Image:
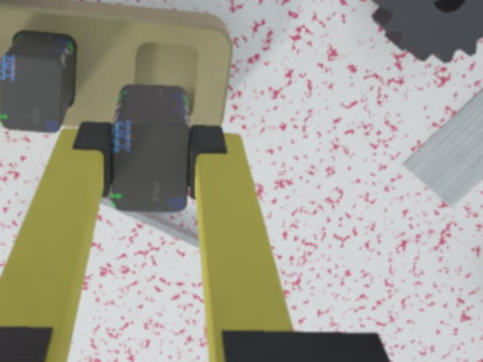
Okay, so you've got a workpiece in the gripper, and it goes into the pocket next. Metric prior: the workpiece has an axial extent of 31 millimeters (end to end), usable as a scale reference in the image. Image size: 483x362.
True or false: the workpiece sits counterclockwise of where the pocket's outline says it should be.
True.
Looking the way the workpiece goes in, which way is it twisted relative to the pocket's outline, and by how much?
Counterclockwise, 4°
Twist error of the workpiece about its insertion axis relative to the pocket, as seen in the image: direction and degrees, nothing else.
counterclockwise 4°
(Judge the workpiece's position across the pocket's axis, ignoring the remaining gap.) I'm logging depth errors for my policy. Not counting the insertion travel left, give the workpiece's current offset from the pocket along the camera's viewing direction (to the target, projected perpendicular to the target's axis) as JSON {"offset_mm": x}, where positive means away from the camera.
{"offset_mm": -1.0}
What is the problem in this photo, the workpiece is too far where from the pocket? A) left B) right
A
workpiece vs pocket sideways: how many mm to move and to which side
3.5 mm, right
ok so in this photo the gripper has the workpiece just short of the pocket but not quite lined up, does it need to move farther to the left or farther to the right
farther to the right
